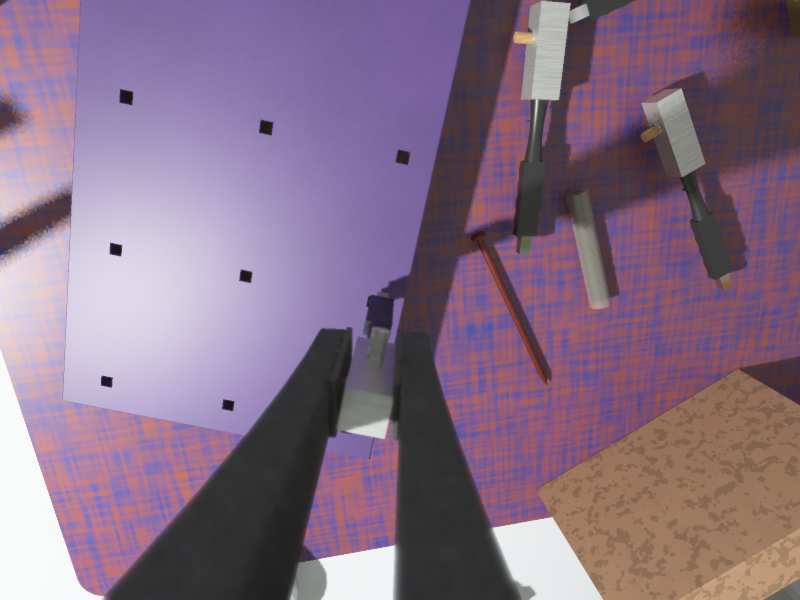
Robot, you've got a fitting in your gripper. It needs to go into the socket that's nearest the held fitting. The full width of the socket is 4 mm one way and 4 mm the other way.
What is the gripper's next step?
Move the fitting 2.6 mm to the left and 2.6 mm away from the viewer. Then guide it straight in.

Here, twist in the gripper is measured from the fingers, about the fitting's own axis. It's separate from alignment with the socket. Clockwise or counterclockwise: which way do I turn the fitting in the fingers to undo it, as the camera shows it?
counterclockwise

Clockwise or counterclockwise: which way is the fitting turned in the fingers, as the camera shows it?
clockwise

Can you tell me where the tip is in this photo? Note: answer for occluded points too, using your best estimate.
(382,297)

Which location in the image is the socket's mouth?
(373,302)

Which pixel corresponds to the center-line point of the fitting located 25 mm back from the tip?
(378,322)

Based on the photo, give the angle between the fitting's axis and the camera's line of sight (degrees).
16

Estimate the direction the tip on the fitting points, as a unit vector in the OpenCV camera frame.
[0.01, -0.28, 0.96]

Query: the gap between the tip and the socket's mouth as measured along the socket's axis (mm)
1.5

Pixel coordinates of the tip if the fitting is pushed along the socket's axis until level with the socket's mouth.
(382,296)
